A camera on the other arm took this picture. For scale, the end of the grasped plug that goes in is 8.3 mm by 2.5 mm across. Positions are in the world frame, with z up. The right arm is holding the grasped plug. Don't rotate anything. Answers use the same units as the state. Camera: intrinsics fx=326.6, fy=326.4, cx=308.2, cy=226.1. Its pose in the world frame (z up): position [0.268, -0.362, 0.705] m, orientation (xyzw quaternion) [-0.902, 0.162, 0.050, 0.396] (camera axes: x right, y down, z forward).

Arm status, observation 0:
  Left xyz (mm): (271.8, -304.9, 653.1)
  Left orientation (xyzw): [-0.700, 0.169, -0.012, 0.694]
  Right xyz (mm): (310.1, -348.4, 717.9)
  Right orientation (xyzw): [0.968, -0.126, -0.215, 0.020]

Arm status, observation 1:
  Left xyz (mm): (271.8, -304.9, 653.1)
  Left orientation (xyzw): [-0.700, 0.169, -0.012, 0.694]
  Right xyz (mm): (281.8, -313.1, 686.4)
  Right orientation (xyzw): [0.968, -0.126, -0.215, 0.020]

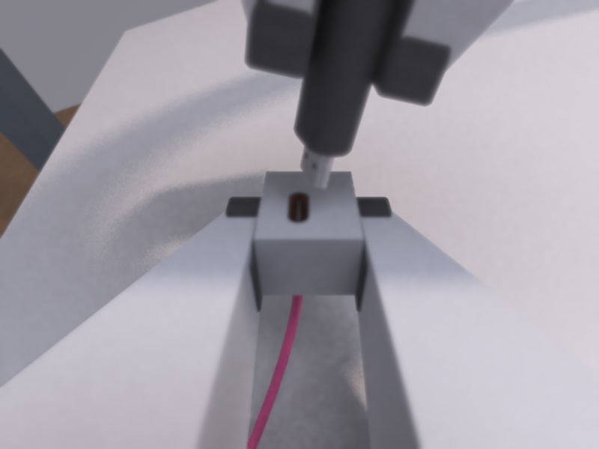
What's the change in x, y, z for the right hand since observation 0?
(-28.3, 35.3, -31.5)
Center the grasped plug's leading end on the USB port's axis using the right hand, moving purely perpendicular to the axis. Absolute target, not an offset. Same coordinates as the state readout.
(279.4, -311.8, 686.9)
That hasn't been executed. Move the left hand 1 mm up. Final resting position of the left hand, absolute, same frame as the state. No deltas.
(271.8, -304.9, 654.1)
